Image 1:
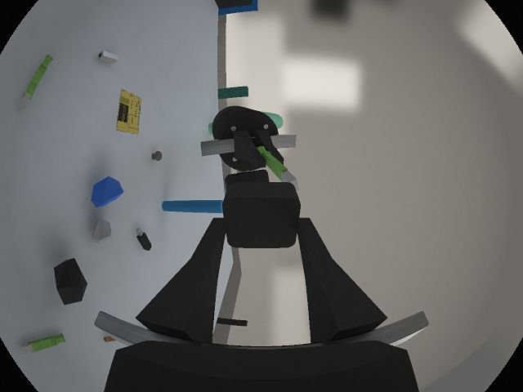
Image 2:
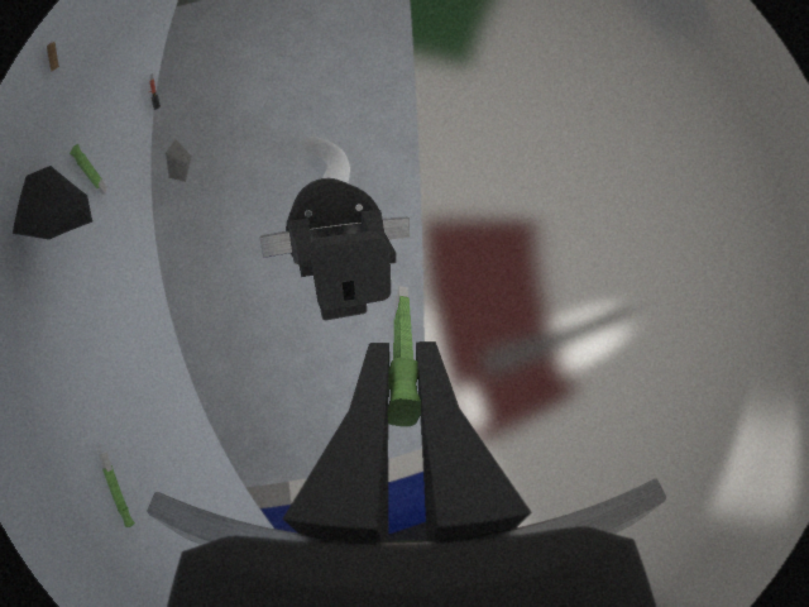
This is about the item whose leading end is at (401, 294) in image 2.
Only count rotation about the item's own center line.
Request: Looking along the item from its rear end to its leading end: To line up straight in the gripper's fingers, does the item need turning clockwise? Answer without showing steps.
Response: No
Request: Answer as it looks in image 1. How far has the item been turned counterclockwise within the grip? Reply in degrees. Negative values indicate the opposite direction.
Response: 15
